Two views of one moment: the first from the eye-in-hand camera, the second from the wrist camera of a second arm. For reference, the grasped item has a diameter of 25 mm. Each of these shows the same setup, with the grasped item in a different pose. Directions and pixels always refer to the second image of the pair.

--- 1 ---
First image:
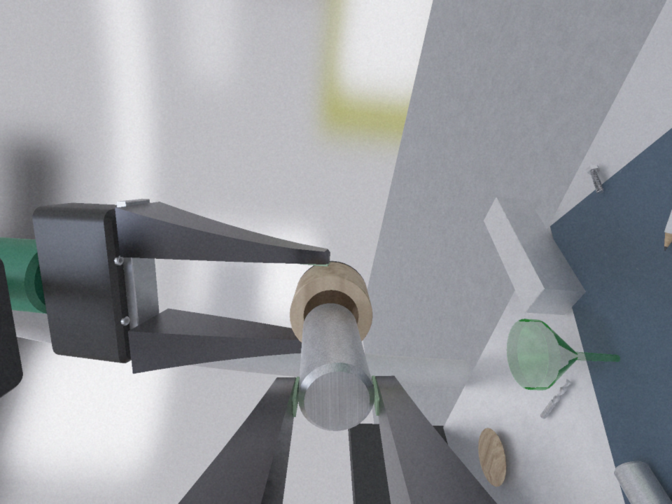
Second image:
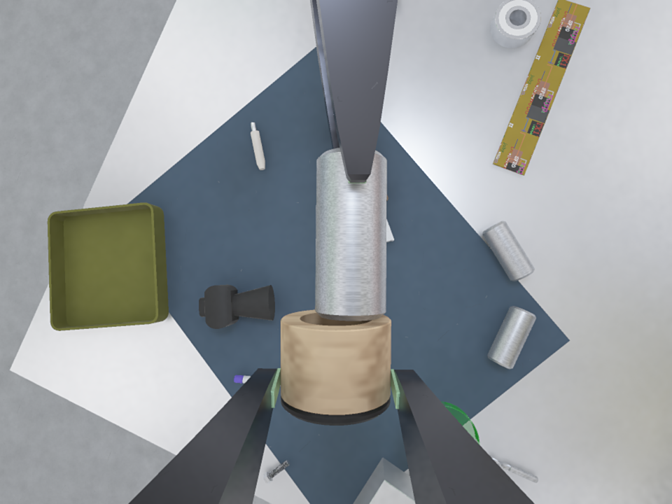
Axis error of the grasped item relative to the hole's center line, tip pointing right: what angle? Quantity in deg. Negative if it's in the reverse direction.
0
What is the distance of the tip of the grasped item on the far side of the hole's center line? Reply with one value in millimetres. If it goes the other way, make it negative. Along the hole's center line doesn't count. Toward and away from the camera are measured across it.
-0.4
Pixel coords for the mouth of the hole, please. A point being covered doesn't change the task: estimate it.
[335, 318]

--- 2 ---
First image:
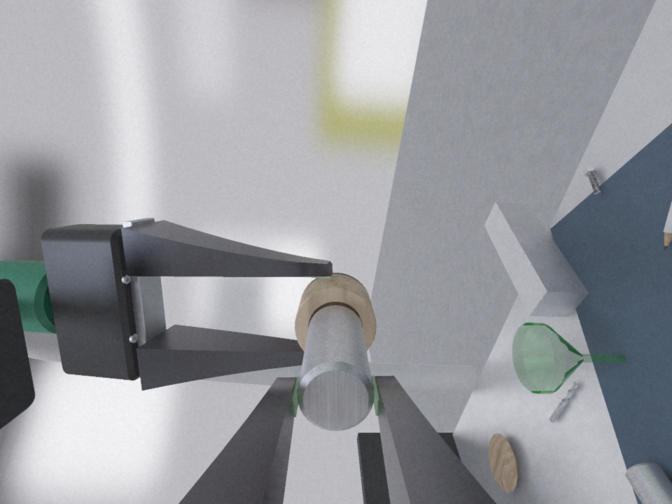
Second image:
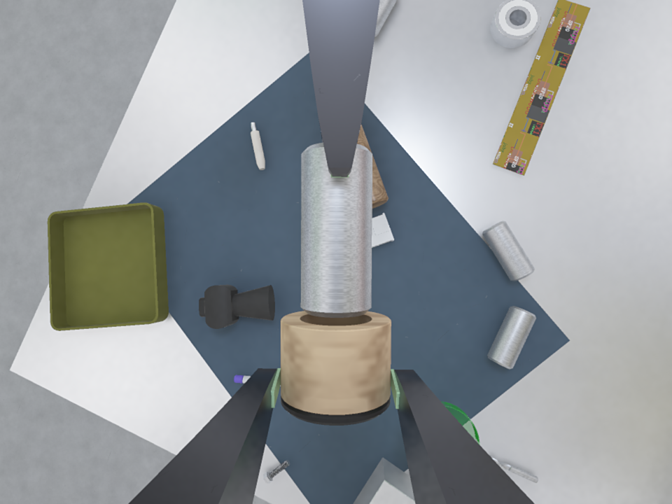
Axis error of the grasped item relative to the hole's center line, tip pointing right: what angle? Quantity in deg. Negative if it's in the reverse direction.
0
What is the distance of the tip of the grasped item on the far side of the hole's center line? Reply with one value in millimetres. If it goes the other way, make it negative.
0.0
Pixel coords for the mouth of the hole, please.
[335, 318]

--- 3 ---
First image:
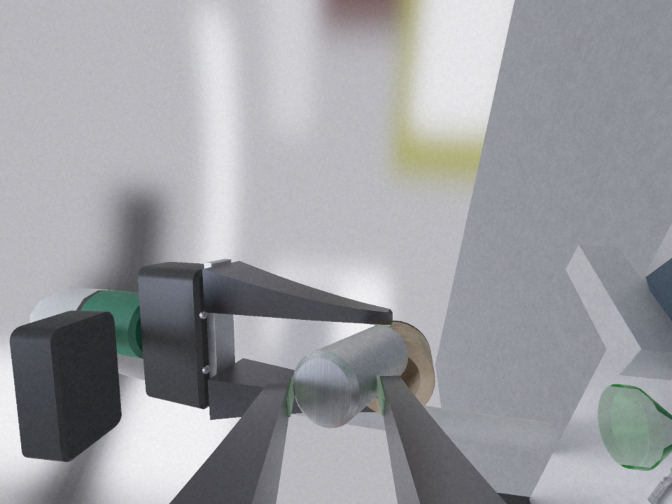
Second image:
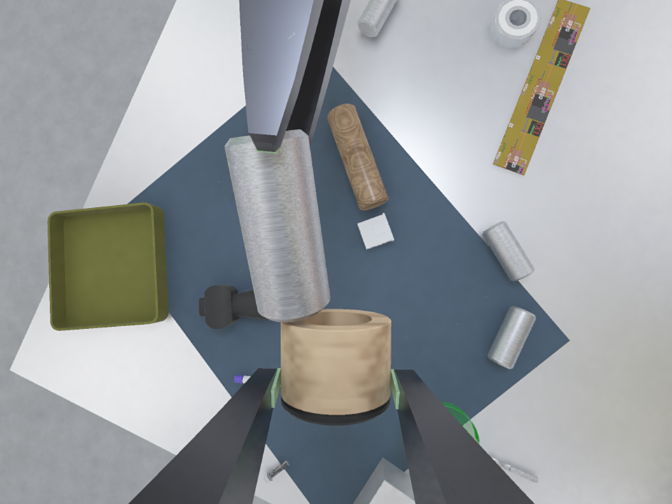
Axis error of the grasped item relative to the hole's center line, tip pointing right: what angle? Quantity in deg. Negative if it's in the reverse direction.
8
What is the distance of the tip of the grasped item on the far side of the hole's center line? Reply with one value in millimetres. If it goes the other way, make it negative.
-3.7
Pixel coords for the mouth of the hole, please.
[335, 318]
